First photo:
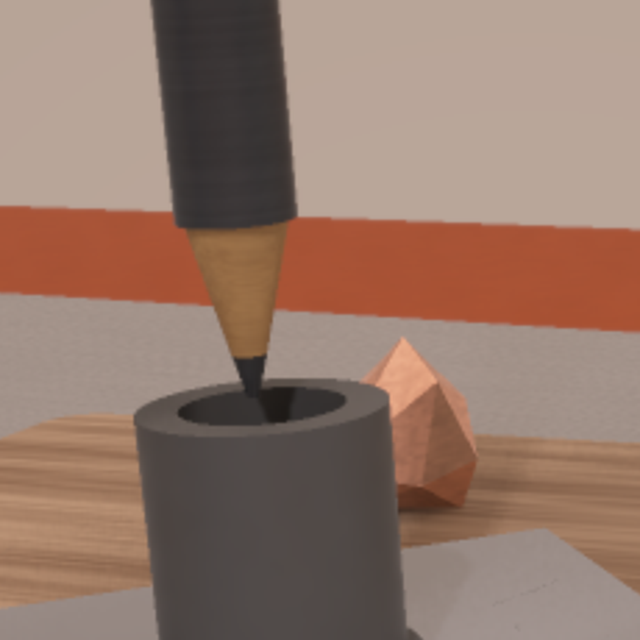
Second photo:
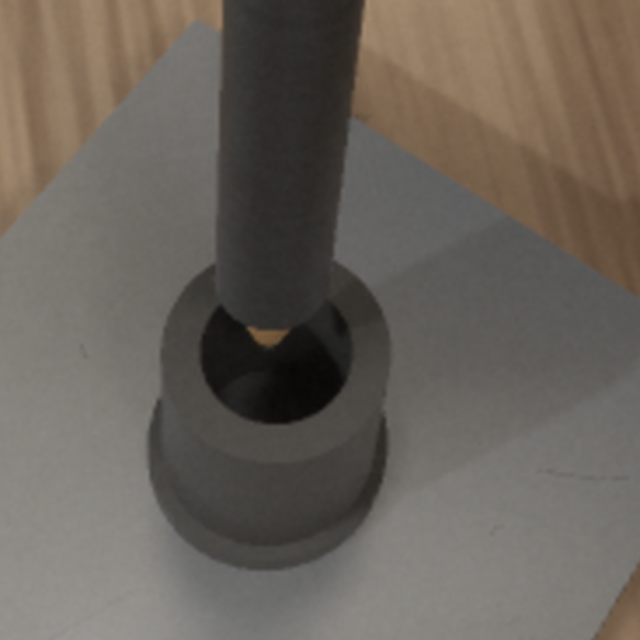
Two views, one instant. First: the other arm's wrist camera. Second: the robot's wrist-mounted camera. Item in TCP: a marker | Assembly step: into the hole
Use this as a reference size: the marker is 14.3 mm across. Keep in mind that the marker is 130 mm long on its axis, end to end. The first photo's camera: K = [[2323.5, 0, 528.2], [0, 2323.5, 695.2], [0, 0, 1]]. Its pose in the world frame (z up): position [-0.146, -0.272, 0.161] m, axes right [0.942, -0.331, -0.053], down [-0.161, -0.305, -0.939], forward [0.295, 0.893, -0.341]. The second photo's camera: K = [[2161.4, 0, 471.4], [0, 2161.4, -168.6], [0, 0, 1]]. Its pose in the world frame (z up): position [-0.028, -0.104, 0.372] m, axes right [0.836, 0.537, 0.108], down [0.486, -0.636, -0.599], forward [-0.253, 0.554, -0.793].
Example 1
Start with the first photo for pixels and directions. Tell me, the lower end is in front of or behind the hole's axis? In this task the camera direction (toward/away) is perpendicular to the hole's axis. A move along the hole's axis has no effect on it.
in front
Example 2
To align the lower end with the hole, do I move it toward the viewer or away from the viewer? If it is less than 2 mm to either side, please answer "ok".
ok
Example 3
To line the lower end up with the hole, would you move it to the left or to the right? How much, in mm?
0.9 mm right
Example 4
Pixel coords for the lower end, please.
(253, 397)
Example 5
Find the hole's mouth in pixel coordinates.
(262, 405)
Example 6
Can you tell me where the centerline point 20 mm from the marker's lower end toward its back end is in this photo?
(237, 227)
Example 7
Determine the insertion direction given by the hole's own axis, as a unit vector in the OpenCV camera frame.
[0.05, 0.94, 0.34]
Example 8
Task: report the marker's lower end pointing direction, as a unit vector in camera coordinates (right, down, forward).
[0.06, 0.94, 0.34]
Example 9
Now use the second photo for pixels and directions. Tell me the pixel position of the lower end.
(267, 346)
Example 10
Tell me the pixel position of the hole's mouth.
(276, 351)
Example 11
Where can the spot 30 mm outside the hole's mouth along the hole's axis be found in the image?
(285, 250)
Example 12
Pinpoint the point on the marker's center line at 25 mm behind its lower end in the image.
(273, 262)
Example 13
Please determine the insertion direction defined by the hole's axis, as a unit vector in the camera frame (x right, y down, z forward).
[-0.11, 0.60, 0.79]
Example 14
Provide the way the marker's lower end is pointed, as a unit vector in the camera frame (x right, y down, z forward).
[-0.11, 0.60, 0.79]
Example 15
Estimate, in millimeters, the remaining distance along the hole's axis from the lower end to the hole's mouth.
1.4 mm
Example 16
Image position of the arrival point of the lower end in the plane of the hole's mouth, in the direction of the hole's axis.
(266, 350)
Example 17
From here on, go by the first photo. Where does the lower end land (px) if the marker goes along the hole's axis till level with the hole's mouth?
(254, 408)
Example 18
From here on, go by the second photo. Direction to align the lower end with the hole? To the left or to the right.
right
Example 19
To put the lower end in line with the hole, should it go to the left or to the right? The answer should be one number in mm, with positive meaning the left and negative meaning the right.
-1.3
